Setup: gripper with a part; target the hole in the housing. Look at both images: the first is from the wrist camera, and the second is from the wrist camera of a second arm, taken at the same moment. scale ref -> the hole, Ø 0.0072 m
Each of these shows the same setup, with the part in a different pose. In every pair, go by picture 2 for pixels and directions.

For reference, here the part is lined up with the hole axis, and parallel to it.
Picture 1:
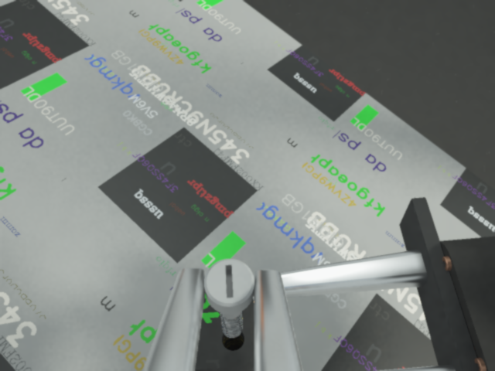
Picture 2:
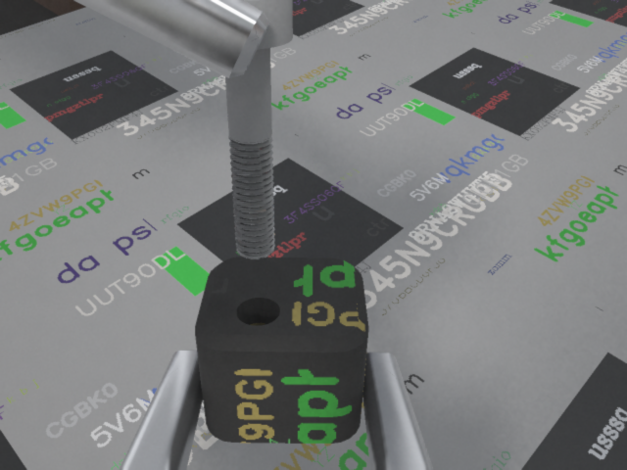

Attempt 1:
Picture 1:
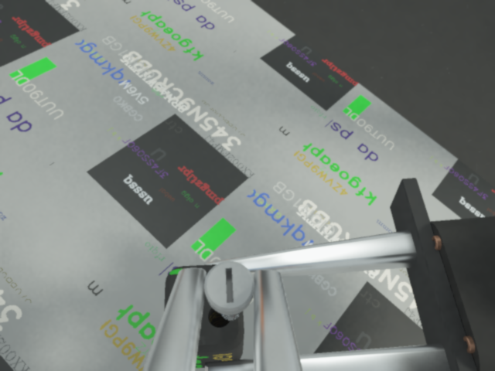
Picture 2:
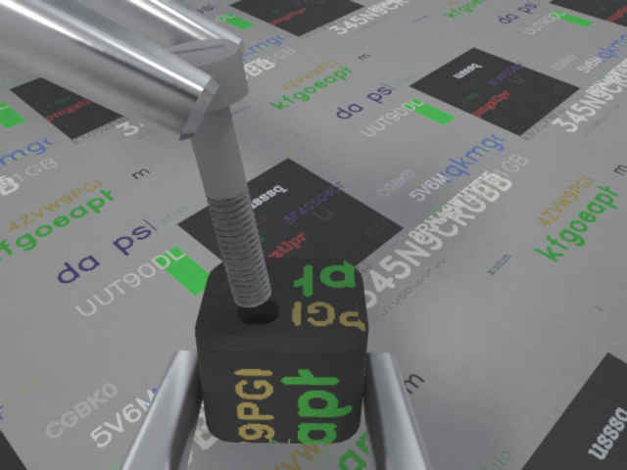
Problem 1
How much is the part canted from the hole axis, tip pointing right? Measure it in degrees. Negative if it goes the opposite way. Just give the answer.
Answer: 9
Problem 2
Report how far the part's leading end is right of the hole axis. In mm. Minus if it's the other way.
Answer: -0.7
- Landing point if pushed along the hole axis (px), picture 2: [254, 325]
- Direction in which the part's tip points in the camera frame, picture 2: [0.14, 0.84, 0.52]
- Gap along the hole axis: 5.9 mm

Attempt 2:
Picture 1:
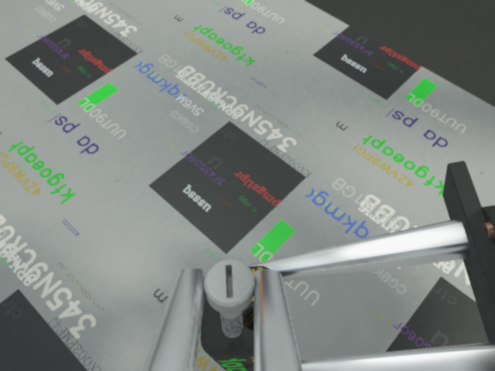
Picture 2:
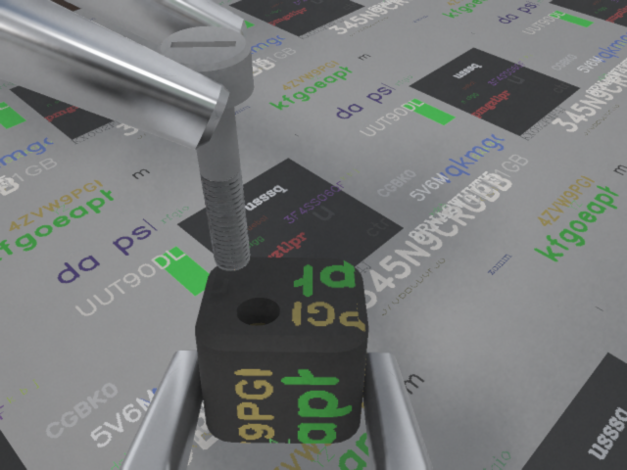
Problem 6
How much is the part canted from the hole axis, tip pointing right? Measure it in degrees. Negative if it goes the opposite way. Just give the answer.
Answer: 2
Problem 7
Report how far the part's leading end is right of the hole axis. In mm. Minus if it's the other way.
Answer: -3.7
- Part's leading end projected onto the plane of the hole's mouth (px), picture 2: [234, 290]
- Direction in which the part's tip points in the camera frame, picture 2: [0.00, 0.72, 0.69]
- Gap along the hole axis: 6.6 mm

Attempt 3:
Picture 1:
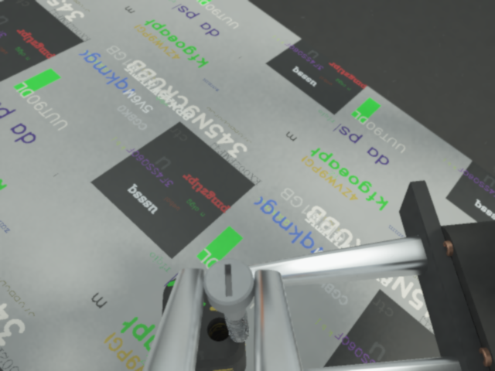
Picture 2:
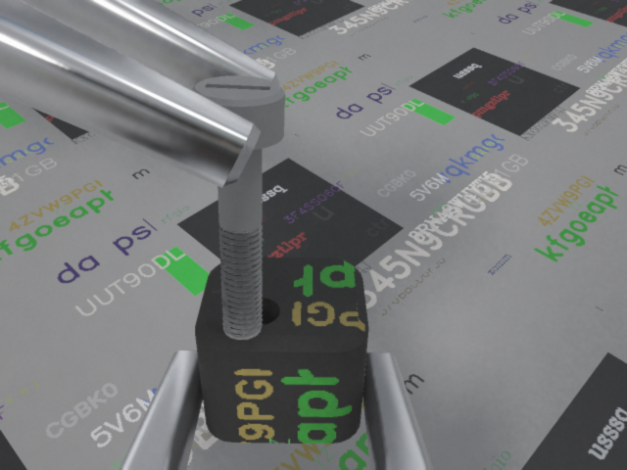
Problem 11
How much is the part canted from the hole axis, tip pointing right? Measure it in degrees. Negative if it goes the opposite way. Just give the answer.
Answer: -2
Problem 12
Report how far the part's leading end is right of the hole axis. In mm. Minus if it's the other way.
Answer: -2.6
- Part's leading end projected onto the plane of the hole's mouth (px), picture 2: [243, 336]
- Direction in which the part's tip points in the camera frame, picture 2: [-0.05, 0.86, 0.50]
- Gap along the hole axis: 1.6 mm
